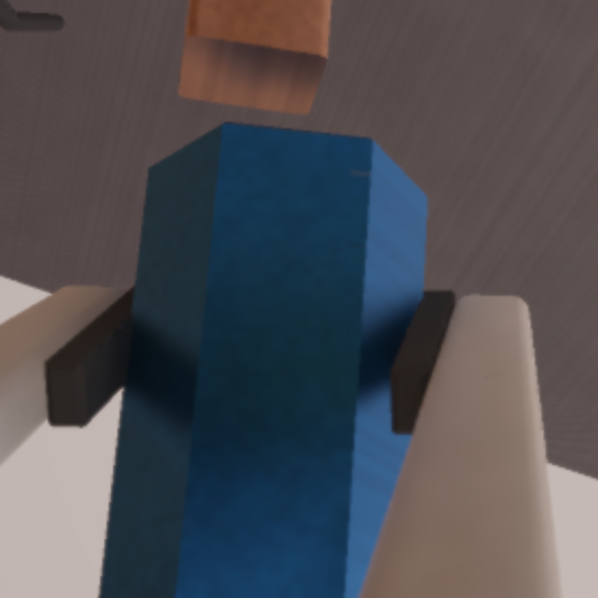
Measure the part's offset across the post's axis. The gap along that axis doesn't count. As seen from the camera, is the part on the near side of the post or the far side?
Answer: far
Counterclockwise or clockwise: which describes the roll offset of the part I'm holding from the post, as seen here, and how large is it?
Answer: Counterclockwise, 34.5°.
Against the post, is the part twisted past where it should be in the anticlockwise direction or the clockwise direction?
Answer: anticlockwise
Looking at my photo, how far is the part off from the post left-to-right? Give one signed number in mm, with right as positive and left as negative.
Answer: +3 mm
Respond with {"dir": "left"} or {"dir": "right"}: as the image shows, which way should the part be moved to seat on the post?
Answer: {"dir": "left"}
